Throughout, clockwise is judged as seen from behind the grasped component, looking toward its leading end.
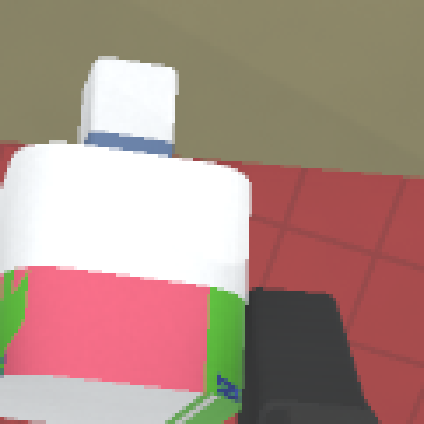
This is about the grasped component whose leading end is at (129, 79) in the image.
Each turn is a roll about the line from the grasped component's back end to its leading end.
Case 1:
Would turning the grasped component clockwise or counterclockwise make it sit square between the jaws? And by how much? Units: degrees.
Counterclockwise, 10°
